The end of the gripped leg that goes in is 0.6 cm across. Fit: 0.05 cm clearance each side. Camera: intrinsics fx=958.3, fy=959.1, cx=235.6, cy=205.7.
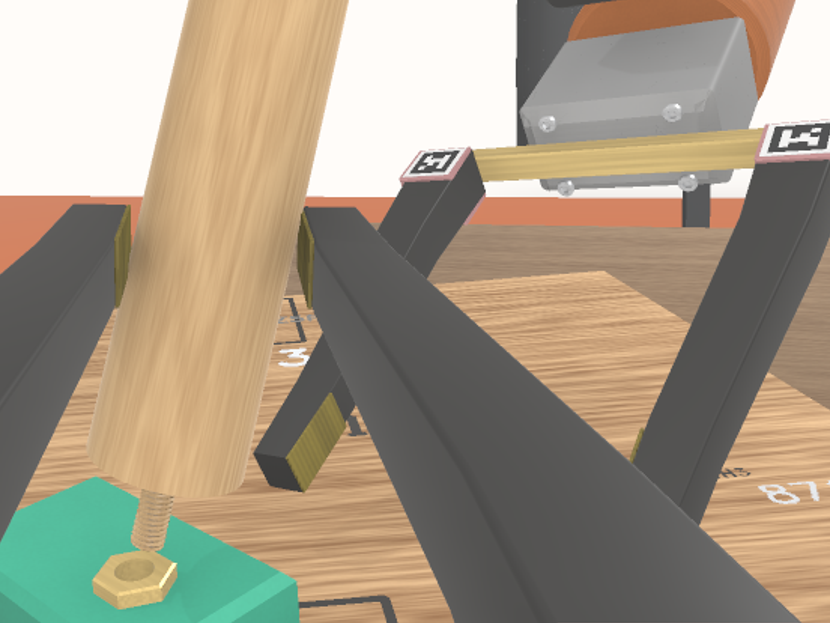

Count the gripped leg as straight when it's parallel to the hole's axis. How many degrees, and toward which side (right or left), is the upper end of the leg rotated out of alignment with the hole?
17° to the right

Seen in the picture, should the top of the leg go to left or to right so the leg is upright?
left

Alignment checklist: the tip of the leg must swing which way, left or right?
right

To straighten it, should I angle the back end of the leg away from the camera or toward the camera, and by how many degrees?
Toward the camera, 2 degrees

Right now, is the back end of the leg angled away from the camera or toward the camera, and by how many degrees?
Away from the camera, 2 degrees

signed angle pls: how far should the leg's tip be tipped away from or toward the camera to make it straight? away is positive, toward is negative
+2°

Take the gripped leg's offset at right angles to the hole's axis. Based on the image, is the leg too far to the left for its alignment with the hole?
No

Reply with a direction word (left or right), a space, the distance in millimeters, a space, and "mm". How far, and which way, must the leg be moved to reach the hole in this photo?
left 2.5 mm

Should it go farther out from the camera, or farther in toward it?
Farther in toward the camera, 1.7 mm.
